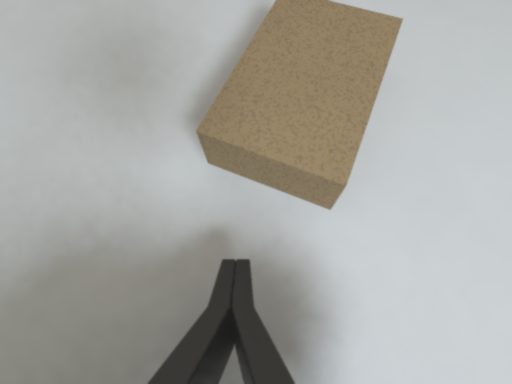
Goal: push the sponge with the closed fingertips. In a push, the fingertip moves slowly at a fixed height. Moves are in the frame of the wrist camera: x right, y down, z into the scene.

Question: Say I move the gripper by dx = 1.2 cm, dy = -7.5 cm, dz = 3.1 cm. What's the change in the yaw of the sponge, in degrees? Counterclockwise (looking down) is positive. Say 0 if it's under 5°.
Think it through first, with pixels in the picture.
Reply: The push goes from [237, 280] to [265, 108].
In the picture, it goes mostly up.
The center of mass is at [304, 91]. Projected to the push's height, it's at [305, 87].
The push's line passes left of the center of mass.
Pushing up, left of the center of mass, turns it clockwise.
Answer: -12

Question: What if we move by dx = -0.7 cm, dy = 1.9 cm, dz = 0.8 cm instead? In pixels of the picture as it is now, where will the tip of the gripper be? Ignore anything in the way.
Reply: [222, 320]

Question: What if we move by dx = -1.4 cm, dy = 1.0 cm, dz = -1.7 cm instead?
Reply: [189, 328]

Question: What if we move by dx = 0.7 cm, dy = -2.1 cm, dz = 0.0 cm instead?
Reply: [255, 224]
